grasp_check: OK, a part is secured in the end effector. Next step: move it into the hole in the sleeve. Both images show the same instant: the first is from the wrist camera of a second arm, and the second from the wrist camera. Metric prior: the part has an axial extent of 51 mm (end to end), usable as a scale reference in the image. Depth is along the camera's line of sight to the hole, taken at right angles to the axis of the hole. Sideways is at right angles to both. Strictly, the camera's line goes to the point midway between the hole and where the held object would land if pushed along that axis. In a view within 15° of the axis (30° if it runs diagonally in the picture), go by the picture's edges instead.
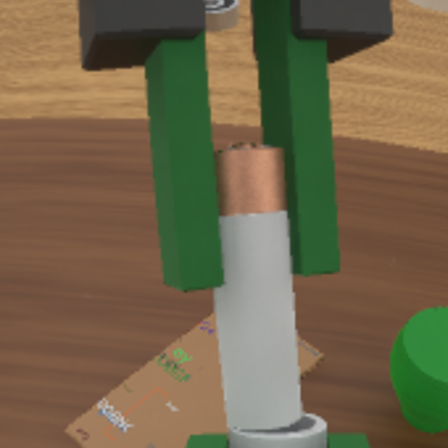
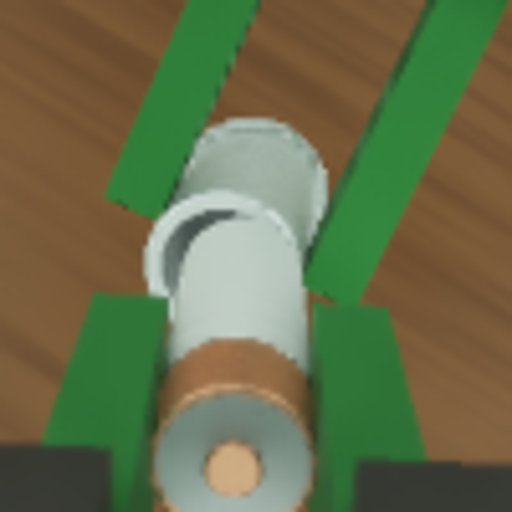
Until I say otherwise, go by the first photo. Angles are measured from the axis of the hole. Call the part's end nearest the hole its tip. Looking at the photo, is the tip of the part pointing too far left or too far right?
It's pointing too far right.
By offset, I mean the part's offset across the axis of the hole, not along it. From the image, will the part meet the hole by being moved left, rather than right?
No
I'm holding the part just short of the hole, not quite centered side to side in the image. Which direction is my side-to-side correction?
Rightward.
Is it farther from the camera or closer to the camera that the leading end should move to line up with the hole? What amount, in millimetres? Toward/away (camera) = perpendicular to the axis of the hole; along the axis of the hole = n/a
0.5 mm farther
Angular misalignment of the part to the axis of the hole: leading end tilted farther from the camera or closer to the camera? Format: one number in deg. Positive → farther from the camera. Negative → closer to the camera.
3
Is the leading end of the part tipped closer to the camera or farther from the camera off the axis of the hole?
farther
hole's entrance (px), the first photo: (277, 422)
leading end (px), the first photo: (264, 419)
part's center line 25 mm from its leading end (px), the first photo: (252, 288)
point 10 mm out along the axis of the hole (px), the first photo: (277, 371)
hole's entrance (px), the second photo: (222, 268)
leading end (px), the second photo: (241, 275)
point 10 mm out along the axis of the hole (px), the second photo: (210, 297)
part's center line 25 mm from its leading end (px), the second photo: (238, 353)
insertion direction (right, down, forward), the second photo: [0.03, -0.39, 0.92]
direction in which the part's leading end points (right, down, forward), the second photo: [-0.07, -0.38, 0.92]
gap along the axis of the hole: 0.8 mm
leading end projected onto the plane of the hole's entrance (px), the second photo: (242, 273)
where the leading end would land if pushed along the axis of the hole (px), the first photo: (264, 423)
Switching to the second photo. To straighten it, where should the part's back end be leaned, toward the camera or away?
It should be leaned away from the camera.
